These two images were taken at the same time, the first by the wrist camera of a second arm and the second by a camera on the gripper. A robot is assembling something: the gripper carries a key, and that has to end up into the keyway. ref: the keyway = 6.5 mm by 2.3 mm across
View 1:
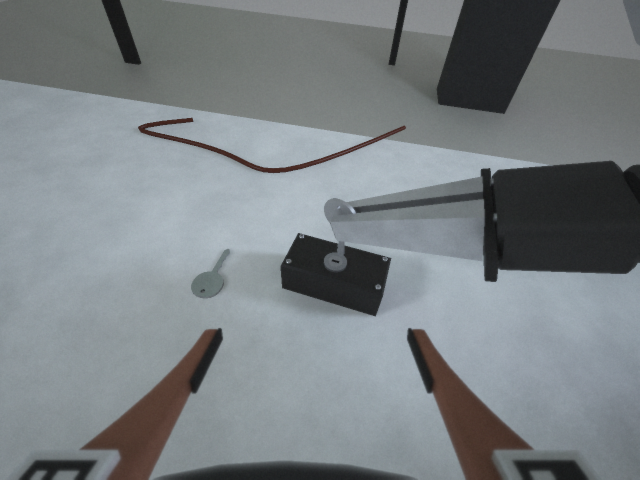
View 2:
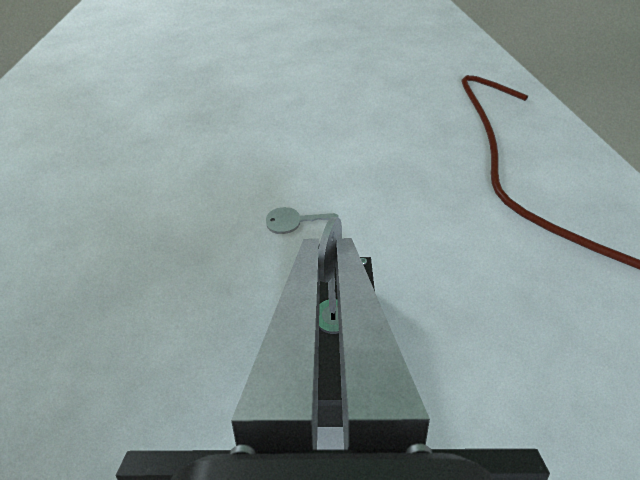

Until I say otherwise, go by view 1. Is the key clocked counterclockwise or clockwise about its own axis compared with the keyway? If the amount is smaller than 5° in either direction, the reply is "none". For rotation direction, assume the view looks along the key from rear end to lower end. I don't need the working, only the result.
Clockwise

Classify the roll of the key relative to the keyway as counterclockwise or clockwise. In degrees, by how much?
18° clockwise

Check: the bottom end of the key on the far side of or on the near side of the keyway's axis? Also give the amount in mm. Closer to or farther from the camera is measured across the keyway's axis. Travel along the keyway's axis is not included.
0.7 mm to the near side

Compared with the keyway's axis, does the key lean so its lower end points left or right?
Right

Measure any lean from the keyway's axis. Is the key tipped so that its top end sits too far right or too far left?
left

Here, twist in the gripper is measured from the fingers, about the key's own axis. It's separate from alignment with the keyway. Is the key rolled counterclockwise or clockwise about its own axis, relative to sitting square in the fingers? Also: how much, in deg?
18° clockwise
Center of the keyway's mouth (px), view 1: [335, 261]
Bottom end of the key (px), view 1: [340, 255]
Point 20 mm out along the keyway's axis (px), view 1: [337, 245]
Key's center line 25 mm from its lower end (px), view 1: [340, 234]
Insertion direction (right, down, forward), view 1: [-0.06, 0.67, 0.74]
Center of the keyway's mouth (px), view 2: [333, 314]
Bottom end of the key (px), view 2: [333, 311]
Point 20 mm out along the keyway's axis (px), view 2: [333, 294]
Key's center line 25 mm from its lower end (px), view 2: [331, 279]
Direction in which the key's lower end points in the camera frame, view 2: [0.05, 0.74, 0.67]
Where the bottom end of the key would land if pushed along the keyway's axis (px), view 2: [333, 320]
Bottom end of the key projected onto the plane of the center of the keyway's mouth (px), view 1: [339, 262]

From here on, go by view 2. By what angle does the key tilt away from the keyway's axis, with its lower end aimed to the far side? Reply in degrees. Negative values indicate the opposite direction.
-5

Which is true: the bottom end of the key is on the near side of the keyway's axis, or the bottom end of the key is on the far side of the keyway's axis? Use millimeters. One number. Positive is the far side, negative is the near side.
-3.7

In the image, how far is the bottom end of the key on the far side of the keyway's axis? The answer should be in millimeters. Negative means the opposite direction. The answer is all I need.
-3.7
